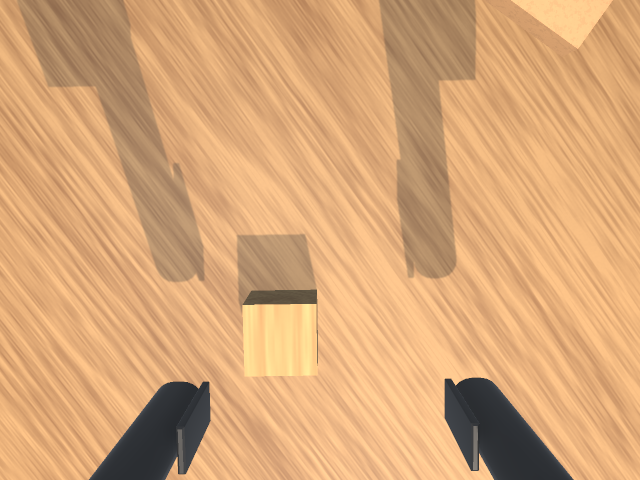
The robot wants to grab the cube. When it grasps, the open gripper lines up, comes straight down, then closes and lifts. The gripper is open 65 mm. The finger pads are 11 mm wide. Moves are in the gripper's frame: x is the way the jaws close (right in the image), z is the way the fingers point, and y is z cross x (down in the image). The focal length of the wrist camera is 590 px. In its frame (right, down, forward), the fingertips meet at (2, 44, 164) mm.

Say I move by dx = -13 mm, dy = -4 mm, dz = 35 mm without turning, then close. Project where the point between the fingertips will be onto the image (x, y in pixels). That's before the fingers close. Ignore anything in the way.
(286, 347)

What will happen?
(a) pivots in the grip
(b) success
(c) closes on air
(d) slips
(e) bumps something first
b

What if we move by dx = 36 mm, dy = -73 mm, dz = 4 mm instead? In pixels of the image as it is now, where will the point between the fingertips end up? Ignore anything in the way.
(454, 132)

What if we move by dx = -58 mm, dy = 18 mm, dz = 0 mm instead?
(121, 463)

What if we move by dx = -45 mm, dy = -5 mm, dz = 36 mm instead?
(194, 346)

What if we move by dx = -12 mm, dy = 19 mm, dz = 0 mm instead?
(285, 464)
